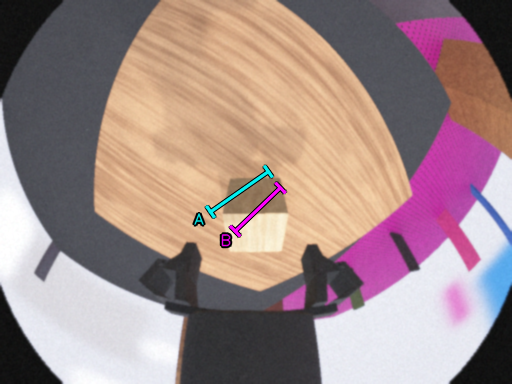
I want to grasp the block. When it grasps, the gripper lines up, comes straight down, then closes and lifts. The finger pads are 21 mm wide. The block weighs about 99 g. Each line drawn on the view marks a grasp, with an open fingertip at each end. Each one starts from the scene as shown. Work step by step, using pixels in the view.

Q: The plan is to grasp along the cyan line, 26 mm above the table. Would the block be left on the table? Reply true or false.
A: Open fingertips: [210, 211] and [268, 171]
Way in: clear.
The fingers overlap it by 29 mm from their tips.
They meet a corner or a slope.
That's too steep for friction to hold.
Answer: true

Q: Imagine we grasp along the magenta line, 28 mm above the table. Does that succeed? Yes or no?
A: Open fingertips: [235, 231] and [280, 187]
Way in: a finger hits the block at [236, 251].
Answer: No
